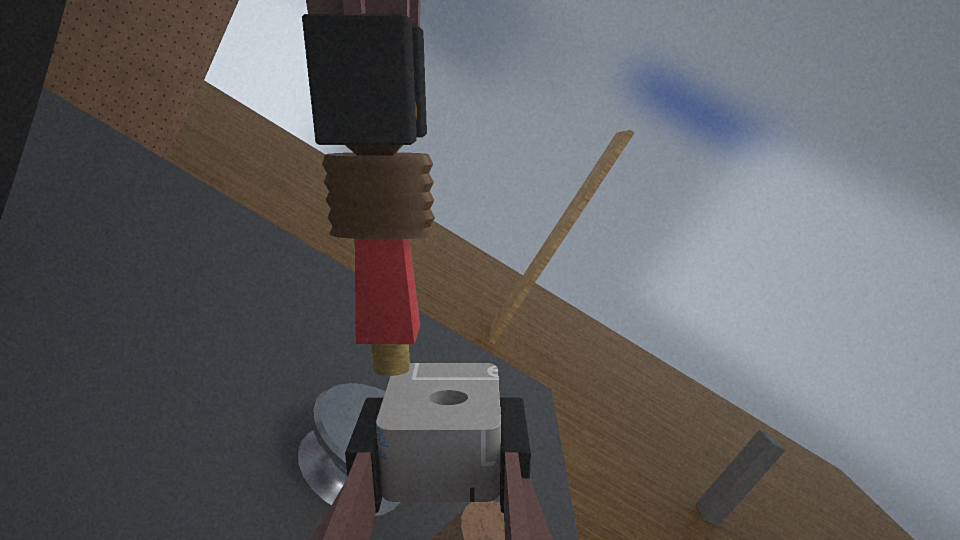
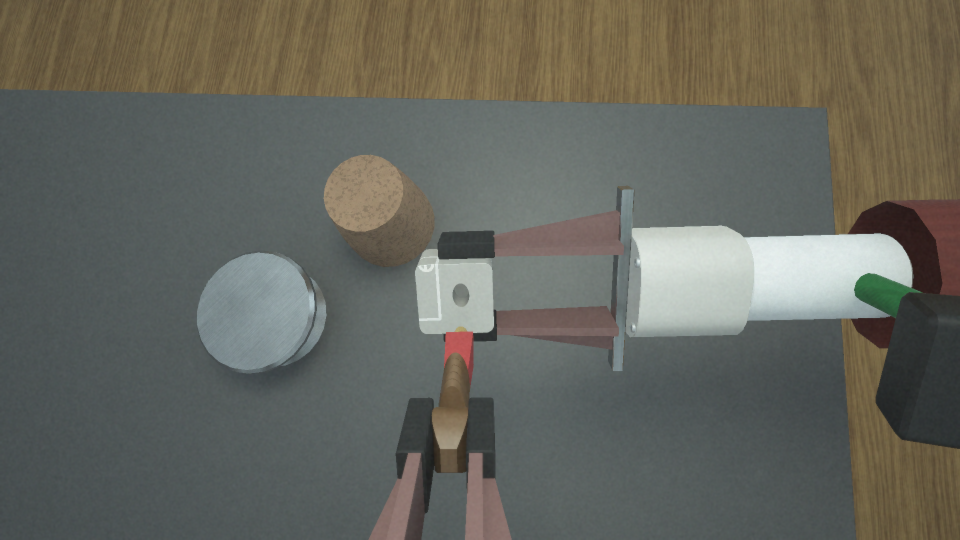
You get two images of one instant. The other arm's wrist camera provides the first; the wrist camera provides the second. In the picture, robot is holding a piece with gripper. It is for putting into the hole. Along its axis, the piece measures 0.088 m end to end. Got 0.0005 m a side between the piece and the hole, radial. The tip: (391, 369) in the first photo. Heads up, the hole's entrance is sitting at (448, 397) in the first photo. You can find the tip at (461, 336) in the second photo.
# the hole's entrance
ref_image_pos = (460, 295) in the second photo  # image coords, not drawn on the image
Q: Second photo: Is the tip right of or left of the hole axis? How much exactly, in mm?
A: right, 2.3 mm
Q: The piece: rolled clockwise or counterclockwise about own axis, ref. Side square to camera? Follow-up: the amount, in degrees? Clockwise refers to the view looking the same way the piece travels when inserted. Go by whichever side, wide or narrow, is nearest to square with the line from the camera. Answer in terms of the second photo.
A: counterclockwise, 6 degrees
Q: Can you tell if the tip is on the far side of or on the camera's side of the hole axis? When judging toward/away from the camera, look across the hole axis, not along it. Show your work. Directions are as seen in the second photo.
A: The second photo: tip at (461, 336), hole at (460, 295)
The first photo: tip at (391, 369), hole at (448, 397)
Let g be the gap along the axis, d the offset away from the second photo's camera, and s the offset to the right in the second photo
s ≈ 2.3 mm
In the second photo it looks 19.9 mm out along the axis: 0.37 g + 0.93 d - 0.01 s = 19.9
In the first photo it looks 9.1 mm out along the axis: 0.83 g + 0.12 d - 0.55 s = 9.1
Solving: g = 10.0 mm, d = 17.5 mm
So: far side
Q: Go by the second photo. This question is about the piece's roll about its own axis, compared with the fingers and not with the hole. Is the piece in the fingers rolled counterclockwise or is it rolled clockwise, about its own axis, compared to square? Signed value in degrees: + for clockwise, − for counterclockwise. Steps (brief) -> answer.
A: Across its tip, its midline runs from (454, 336) to (468, 336)
Square in the fingers, that would run from (454, 336) to (468, 336)
So it's rolled about 0°
So: 0
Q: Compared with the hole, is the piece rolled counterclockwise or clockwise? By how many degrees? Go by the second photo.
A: clockwise, 1 degree
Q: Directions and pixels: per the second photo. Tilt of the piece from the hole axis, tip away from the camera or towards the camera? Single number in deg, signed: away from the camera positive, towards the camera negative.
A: 0
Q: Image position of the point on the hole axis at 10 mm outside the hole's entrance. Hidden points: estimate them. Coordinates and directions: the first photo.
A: (447, 370)
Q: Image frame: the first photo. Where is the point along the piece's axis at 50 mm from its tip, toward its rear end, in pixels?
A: (380, 213)
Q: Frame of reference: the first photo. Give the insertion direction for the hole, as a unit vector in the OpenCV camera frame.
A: [0.00, 0.94, 0.34]
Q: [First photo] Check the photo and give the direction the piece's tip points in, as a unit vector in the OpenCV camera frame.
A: [0.00, 0.94, 0.34]
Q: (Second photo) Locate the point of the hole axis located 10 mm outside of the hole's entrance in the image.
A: (459, 303)
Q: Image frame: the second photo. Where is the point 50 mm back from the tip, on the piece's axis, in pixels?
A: (455, 394)
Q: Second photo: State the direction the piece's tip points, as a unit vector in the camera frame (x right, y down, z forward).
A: [0.01, -0.32, 0.95]
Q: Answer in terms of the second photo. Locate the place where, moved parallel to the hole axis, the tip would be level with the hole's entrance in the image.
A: (462, 327)
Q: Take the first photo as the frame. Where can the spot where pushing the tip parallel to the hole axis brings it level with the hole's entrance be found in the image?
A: (393, 396)
